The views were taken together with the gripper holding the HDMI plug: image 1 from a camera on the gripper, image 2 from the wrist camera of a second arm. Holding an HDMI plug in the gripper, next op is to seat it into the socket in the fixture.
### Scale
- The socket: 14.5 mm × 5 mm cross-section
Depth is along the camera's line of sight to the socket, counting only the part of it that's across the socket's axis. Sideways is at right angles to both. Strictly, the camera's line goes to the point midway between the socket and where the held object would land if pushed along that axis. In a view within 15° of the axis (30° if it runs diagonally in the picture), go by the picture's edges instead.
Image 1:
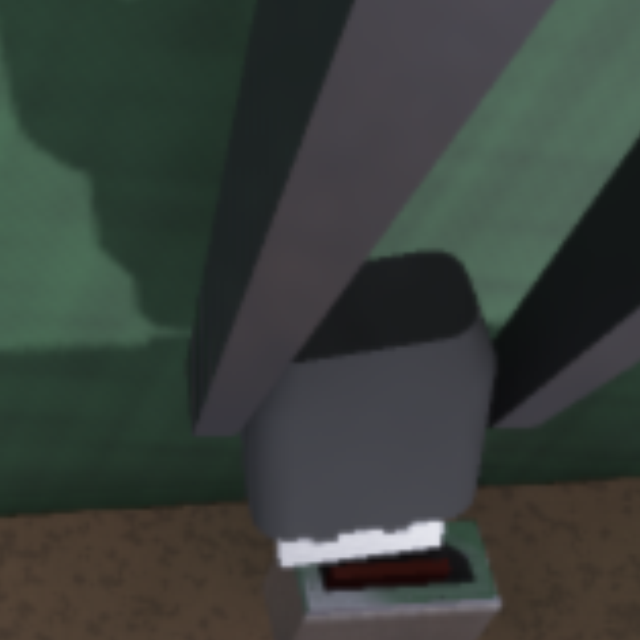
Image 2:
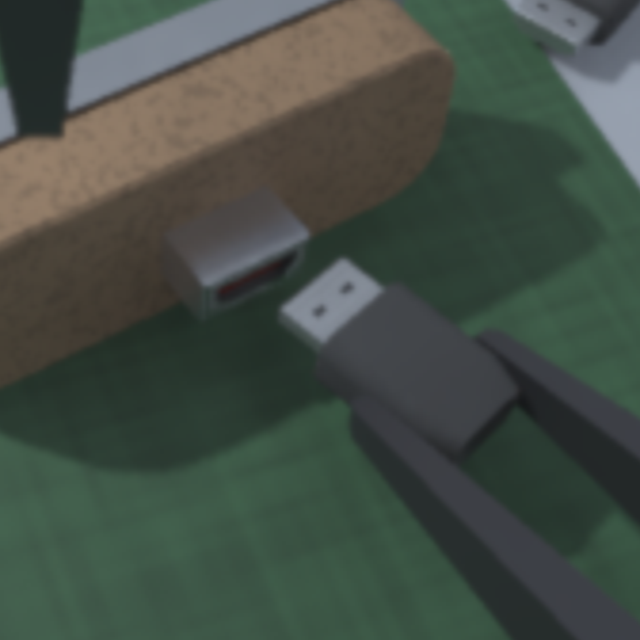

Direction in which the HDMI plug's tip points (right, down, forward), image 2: [-0.68, -0.57, 0.47]
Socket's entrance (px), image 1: [393, 564]
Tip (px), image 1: [354, 536]
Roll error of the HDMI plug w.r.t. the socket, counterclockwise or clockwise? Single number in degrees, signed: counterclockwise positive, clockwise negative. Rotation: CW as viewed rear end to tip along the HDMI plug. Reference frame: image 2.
-2
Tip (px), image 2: [309, 292]
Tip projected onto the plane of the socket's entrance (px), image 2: [285, 263]
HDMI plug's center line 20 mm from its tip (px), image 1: [360, 411]
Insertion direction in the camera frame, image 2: [-0.49, -0.66, 0.57]
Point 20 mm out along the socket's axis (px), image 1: [460, 445]
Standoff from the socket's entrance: 6 mm
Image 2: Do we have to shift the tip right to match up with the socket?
No
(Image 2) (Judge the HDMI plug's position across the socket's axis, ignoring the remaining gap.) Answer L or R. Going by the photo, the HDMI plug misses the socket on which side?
R
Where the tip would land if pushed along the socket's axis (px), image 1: [338, 569]
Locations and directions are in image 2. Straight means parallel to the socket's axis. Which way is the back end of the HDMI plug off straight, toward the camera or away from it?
Away from the camera, by 7°.
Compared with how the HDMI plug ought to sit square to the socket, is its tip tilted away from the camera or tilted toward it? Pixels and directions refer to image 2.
Toward it
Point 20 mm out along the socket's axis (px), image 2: [334, 375]
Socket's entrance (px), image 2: [255, 279]
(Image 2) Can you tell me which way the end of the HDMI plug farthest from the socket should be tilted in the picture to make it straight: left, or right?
Left
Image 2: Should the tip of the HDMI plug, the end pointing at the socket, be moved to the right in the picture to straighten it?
Yes
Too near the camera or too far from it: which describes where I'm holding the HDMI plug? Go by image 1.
Too near the camera.
